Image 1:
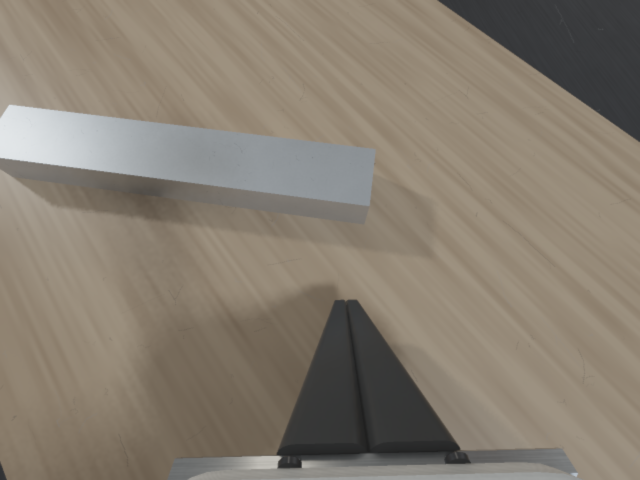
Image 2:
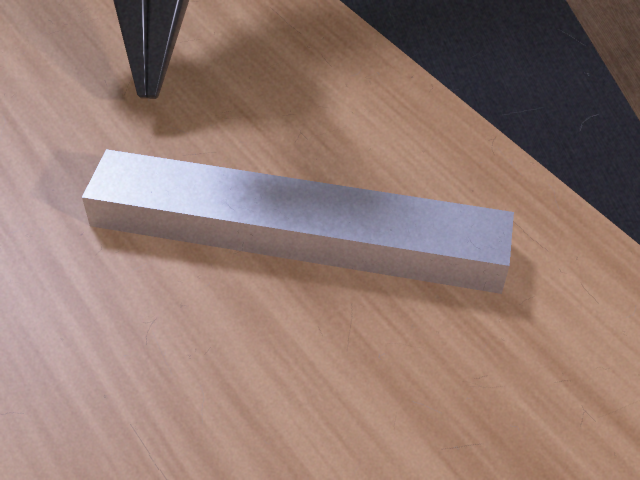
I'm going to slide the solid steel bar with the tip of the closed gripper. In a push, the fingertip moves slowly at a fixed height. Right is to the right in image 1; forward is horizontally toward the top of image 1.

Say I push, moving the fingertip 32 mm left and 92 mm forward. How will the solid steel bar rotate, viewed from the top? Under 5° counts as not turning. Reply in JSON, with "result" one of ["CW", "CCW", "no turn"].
{"result": "CCW"}

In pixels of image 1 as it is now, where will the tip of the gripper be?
[276, 120]

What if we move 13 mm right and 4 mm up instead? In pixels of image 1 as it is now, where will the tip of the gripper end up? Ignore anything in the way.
[380, 302]

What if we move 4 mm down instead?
[345, 306]
